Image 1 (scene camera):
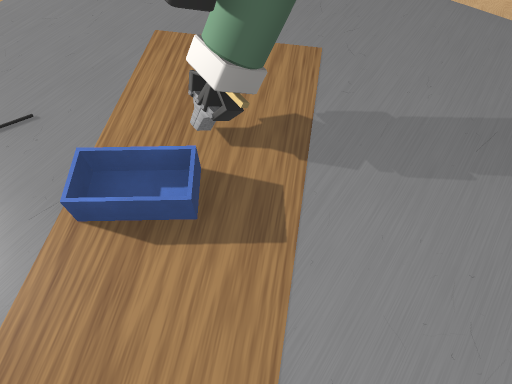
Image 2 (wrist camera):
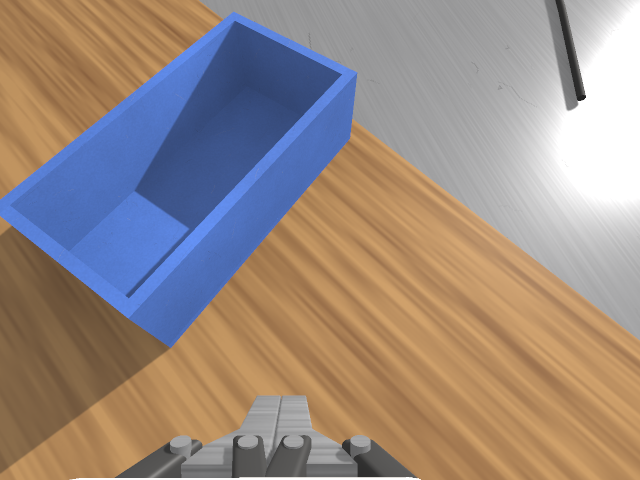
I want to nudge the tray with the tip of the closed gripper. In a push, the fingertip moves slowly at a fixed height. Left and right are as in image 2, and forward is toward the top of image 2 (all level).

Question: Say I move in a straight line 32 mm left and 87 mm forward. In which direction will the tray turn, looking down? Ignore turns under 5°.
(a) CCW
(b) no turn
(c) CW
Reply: c

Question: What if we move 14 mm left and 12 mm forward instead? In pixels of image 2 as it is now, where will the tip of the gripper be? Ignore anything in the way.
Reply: [238, 381]
